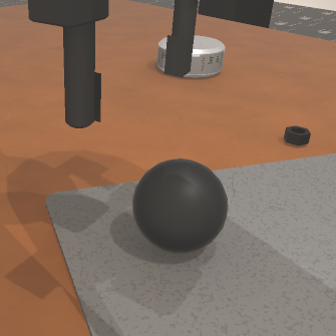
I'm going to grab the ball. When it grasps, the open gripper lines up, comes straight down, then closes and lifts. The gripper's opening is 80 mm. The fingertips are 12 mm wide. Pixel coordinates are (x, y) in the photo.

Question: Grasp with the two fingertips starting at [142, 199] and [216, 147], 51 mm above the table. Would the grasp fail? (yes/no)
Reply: yes
